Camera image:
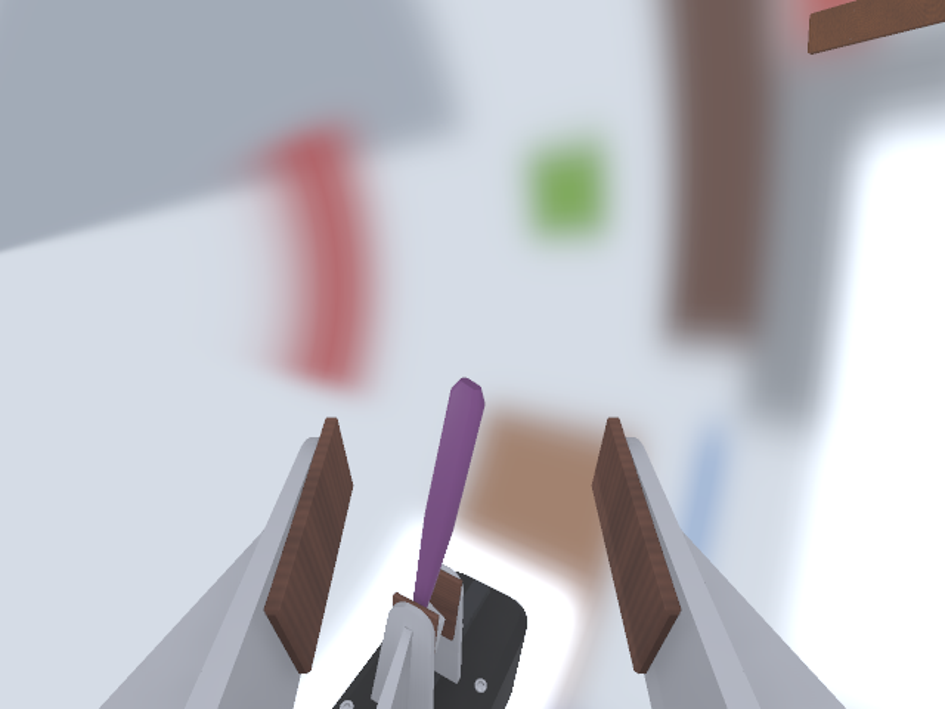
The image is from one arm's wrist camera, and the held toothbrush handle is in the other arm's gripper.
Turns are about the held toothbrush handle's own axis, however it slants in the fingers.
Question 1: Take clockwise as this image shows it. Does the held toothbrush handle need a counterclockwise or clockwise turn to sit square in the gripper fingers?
Counterclockwise
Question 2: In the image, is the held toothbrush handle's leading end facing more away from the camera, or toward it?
Toward
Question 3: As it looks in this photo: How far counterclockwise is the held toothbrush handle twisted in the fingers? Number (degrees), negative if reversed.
-16
